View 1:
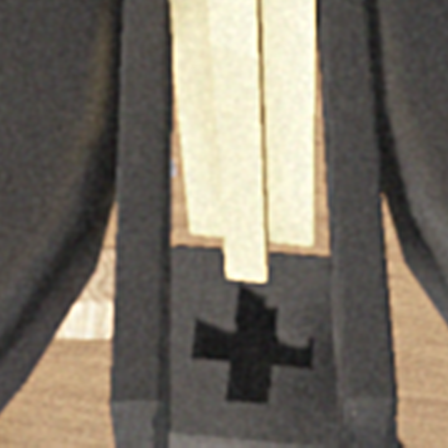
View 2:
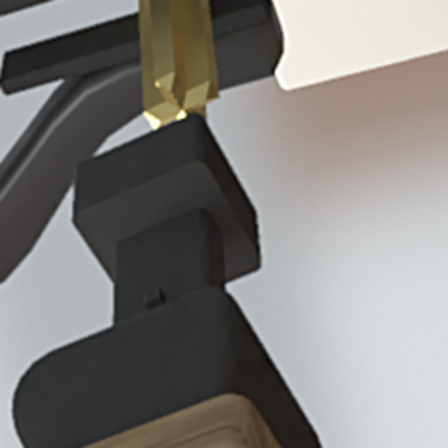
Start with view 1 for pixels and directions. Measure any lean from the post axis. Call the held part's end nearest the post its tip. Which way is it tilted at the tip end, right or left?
left
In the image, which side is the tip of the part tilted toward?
Left
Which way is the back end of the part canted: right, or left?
It's canted right.
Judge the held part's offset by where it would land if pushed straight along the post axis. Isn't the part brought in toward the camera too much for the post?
Yes
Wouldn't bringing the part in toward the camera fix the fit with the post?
No
